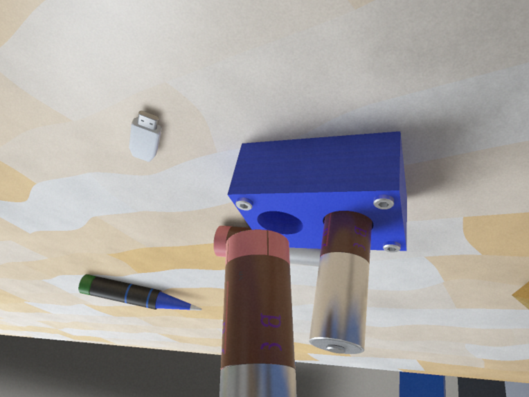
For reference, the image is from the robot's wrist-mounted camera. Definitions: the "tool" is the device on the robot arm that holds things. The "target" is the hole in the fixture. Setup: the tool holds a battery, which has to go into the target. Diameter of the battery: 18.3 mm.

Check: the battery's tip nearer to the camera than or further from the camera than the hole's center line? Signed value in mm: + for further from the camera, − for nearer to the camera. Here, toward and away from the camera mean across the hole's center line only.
-42

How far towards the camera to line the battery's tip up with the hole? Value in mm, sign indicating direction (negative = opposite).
-42
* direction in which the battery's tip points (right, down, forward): [-0.01, -0.84, 0.55]
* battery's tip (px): (257, 243)
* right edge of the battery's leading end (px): (288, 244)

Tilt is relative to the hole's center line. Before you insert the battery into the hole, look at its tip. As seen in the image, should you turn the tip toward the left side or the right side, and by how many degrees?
The right side, 11 degrees
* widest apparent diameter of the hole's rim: 47 px
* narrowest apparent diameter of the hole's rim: 22 px
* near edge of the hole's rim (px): (282, 212)
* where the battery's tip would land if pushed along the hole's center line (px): (275, 161)
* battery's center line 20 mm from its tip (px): (257, 311)
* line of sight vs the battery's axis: 64 deg
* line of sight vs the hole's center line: 62 deg
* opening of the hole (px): (279, 223)

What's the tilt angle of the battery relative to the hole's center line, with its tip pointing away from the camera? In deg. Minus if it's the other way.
+2

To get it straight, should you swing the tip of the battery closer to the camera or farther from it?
closer
